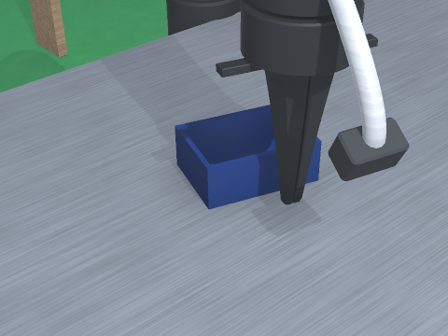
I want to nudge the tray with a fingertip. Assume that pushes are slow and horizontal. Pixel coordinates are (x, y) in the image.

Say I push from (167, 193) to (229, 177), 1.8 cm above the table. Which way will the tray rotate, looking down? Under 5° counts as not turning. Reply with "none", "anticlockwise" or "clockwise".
anticlockwise
